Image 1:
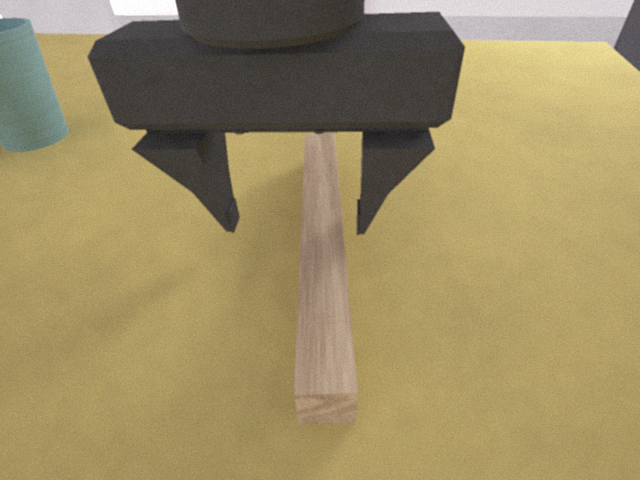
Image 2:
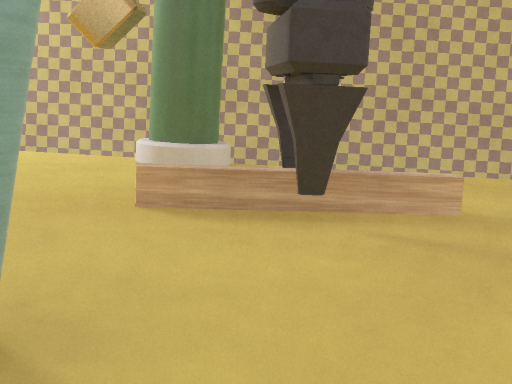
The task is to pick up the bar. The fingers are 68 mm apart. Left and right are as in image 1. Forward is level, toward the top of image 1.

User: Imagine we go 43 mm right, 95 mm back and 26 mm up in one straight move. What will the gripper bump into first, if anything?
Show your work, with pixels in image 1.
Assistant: Path of the gripper's tip: (296, 226) to (405, 343)
Height above the table: 16 mm to 42 mm
Nothing is in the way.
Answer: Nothing
